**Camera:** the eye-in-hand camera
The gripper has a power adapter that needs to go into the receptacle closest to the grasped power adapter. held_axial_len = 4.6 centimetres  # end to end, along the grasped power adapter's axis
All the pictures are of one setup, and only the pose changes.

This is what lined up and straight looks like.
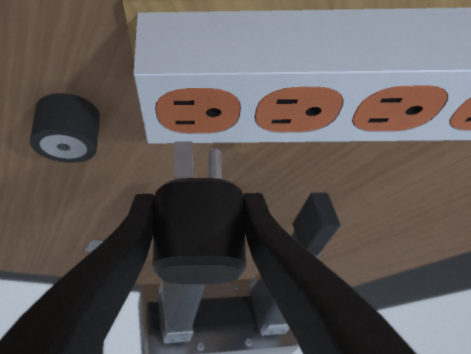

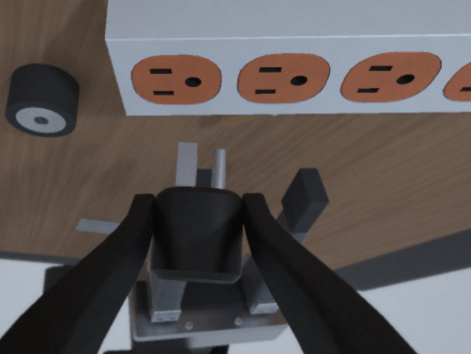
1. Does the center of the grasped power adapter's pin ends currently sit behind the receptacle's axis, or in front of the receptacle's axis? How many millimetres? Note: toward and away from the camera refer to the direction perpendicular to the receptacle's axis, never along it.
behind, 7.7 mm
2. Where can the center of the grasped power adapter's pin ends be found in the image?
(203, 149)

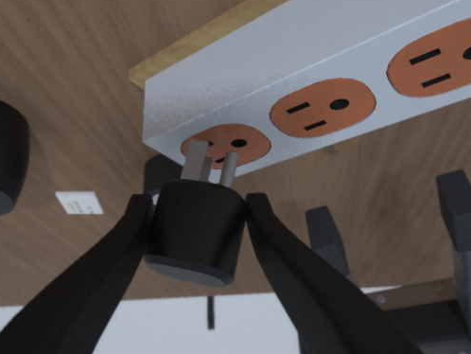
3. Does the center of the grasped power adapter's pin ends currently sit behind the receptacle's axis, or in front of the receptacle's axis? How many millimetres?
in front, 4.7 mm
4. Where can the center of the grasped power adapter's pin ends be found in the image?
(216, 151)

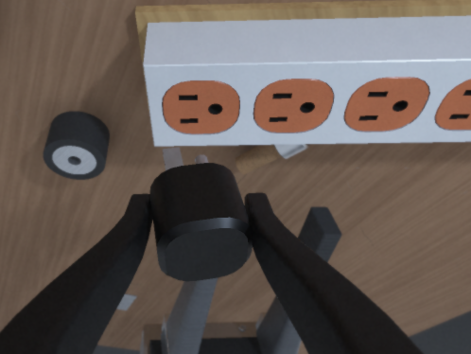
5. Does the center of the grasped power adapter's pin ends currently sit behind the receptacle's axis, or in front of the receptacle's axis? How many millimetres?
behind, 1.1 mm
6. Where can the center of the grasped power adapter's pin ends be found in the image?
(185, 160)

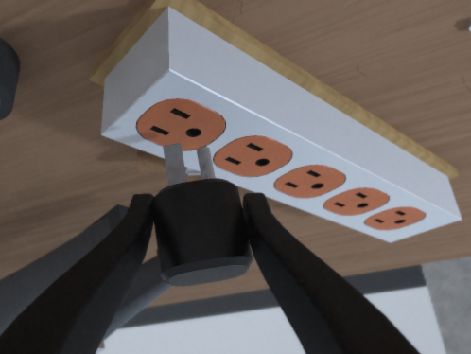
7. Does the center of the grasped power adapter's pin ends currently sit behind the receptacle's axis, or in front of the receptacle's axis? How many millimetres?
in front, 0.4 mm
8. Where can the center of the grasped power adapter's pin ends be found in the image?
(186, 151)

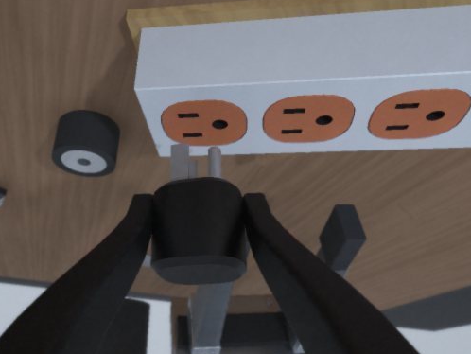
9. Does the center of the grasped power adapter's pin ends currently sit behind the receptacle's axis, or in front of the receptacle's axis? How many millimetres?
0.0 mm
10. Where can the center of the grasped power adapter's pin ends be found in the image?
(198, 151)

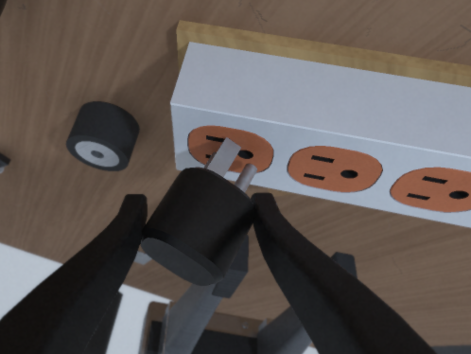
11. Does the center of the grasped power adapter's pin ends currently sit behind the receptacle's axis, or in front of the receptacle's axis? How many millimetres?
in front, 1.3 mm
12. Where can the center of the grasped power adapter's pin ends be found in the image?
(238, 157)

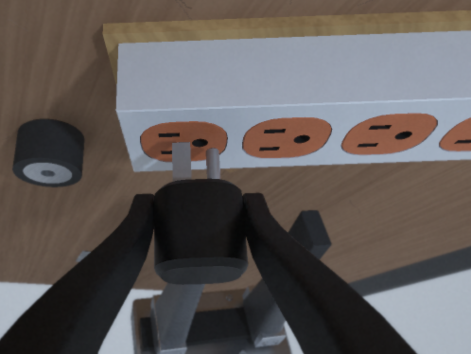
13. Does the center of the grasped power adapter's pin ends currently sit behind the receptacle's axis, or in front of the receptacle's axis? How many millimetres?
in front, 1.6 mm
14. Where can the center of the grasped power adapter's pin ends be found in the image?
(195, 150)
